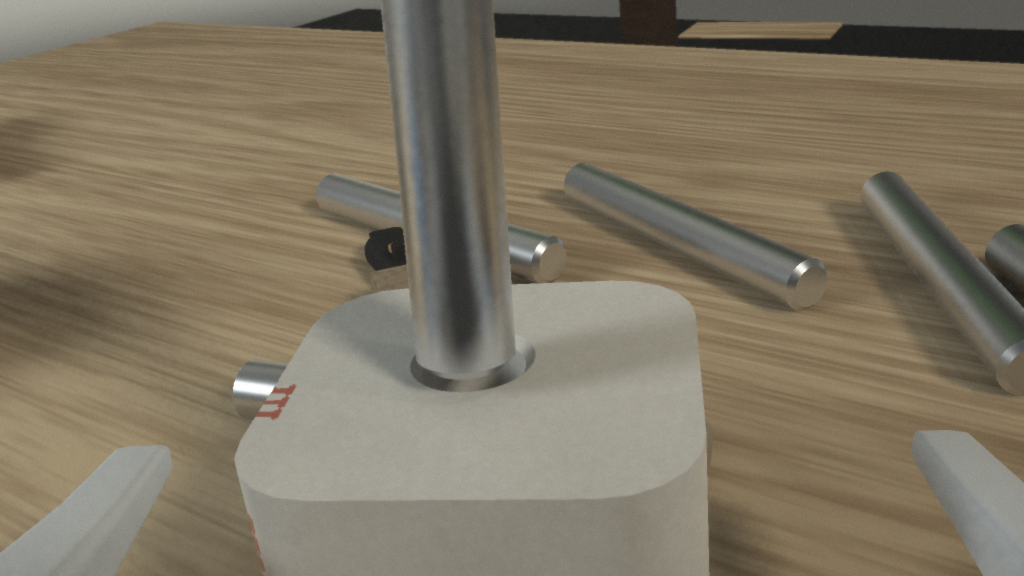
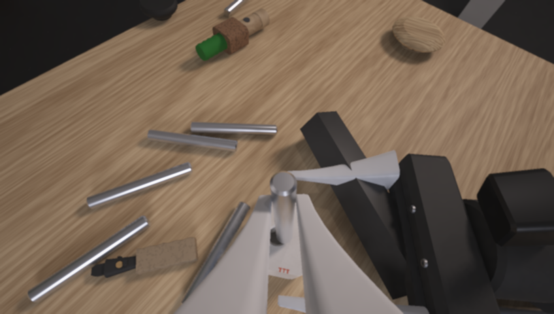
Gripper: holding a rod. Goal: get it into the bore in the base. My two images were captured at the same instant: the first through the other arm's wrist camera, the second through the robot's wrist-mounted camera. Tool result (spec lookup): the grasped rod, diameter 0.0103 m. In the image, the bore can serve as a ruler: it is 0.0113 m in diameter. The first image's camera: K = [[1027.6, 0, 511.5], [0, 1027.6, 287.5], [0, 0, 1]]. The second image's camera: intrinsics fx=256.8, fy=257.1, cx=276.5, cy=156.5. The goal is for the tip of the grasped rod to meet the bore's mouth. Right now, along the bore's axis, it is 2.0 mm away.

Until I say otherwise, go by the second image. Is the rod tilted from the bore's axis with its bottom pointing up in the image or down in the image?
Down

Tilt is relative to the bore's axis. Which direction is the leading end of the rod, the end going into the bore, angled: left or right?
right

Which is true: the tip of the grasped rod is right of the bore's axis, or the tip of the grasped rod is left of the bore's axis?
Right

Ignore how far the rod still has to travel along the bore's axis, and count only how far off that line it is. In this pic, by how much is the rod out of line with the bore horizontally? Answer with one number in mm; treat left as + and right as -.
-4 mm

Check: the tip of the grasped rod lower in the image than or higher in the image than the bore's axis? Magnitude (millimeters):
Lower, 1 mm

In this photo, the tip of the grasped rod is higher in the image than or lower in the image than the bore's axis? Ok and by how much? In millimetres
Lower, 1 mm
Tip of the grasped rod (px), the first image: [466, 363]
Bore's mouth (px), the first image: [472, 359]
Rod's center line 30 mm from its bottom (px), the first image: [442, 68]
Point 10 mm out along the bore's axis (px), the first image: [461, 275]
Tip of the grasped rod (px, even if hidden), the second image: [284, 235]
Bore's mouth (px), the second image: [277, 235]
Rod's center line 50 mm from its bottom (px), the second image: [283, 208]
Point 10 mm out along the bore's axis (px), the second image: [278, 231]
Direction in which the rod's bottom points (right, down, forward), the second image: [0.03, 0.51, 0.86]
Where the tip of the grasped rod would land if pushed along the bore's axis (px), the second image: [284, 236]
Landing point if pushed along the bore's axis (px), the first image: [469, 380]

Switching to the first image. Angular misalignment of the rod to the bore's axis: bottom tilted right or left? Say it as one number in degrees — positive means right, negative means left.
-3
